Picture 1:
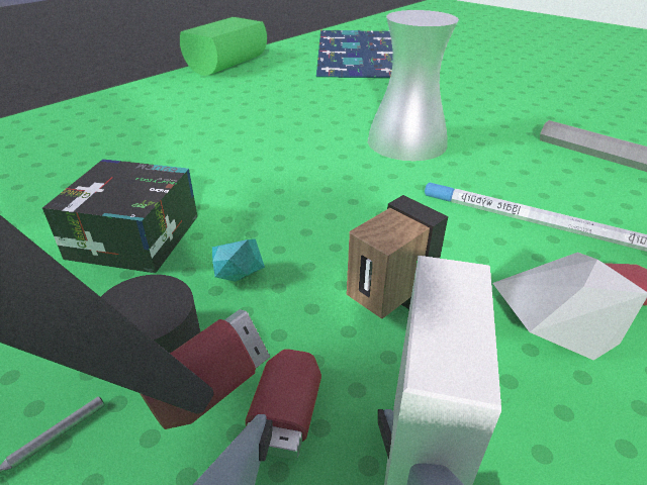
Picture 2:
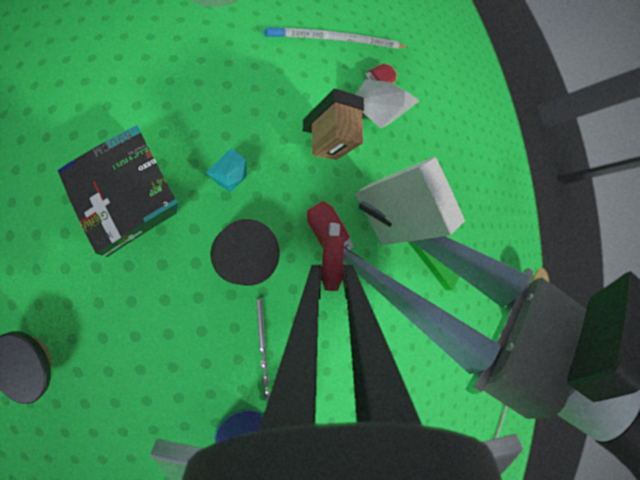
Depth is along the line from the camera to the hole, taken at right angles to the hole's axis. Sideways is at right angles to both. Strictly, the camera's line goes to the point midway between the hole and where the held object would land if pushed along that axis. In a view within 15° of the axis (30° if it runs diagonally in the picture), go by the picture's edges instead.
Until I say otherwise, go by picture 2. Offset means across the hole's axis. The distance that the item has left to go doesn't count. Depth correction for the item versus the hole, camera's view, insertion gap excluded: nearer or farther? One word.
farther
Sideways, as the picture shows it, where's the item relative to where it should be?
Too far left
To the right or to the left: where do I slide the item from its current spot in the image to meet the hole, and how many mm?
To the right, 2 mm
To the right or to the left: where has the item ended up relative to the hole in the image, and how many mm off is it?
To the left, 2 mm
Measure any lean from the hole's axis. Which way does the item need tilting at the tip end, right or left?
Left
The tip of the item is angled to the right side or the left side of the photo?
It is angled to the right side.
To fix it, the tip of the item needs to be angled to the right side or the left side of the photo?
It needs to be angled to the left side.
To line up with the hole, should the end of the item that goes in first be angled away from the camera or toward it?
away
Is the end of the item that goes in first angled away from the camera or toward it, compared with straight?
toward
